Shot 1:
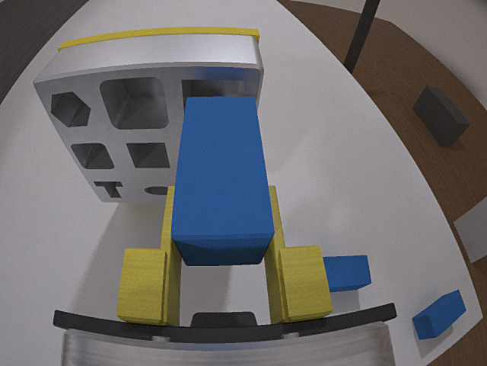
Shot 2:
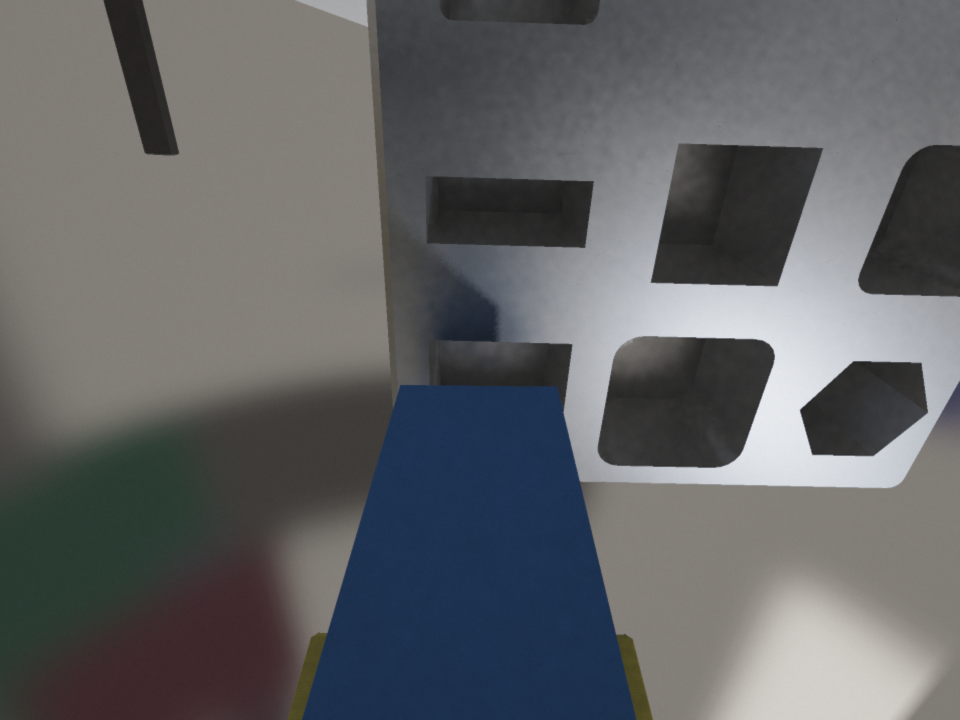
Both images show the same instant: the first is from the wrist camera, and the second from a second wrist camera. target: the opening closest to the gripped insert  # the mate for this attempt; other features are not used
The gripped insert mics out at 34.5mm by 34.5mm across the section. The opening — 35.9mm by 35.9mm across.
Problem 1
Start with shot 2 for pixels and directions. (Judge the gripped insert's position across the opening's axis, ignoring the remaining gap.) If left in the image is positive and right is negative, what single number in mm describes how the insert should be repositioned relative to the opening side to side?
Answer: -5 mm
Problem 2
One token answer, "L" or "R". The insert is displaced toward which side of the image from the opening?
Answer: L
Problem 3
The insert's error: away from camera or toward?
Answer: Away from the camera.
